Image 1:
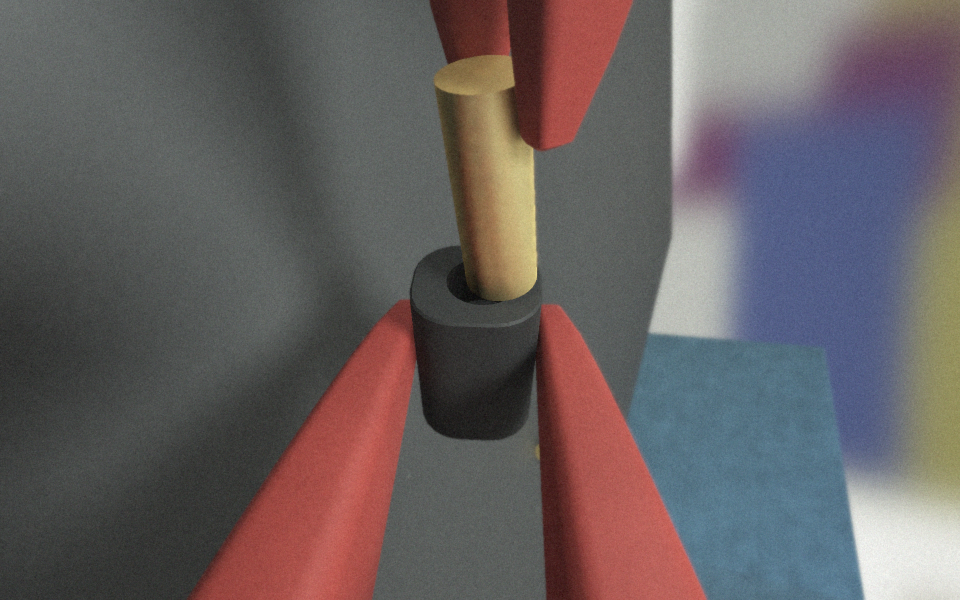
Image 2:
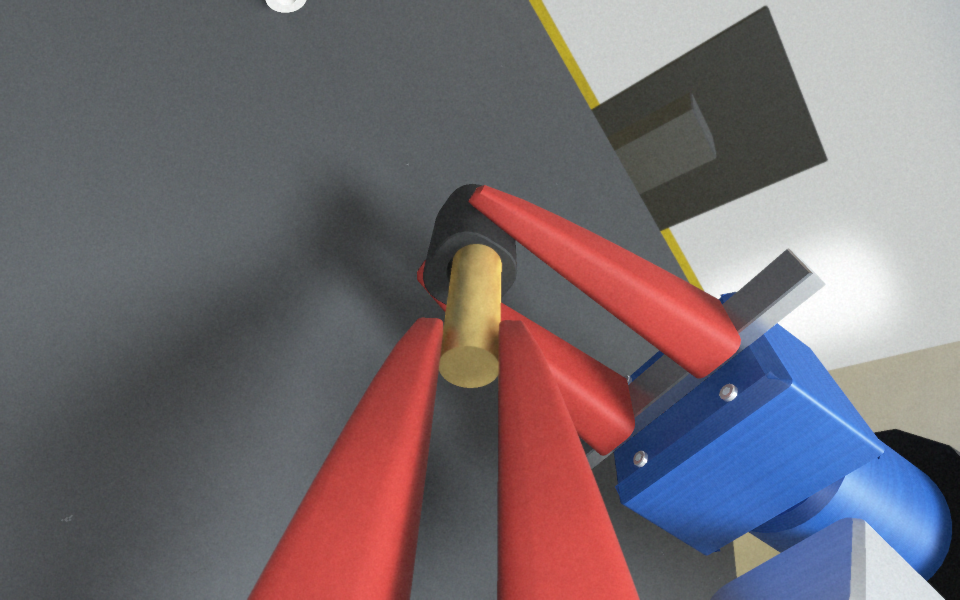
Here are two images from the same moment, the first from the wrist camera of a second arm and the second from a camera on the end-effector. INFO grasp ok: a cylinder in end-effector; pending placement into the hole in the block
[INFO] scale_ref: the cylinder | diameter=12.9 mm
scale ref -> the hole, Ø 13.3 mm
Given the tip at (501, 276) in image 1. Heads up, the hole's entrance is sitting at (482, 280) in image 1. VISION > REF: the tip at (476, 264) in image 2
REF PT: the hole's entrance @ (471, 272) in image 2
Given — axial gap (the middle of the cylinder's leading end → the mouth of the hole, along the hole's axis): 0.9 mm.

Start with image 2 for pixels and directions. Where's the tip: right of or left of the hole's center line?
Right

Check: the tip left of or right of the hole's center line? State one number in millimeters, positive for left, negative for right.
-1.4

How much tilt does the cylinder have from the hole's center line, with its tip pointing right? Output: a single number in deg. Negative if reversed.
0

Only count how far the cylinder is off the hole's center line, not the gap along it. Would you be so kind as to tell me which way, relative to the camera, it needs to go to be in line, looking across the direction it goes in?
Away from the camera

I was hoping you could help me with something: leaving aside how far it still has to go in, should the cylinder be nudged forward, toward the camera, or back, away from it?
back

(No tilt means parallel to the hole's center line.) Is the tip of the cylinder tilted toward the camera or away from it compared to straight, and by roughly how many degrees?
Toward the camera, 7°

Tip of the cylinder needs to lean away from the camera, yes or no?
Yes
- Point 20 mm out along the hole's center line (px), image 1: (483, 182)
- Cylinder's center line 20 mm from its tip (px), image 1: (492, 180)
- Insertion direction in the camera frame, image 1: [0.00, 0.74, 0.67]
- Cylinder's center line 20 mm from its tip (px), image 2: (473, 315)
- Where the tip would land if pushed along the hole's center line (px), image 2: (477, 262)
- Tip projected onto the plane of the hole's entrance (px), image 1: (501, 279)

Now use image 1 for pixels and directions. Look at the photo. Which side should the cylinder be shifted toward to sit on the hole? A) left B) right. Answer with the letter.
A

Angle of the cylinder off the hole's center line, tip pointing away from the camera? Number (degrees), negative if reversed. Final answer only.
3
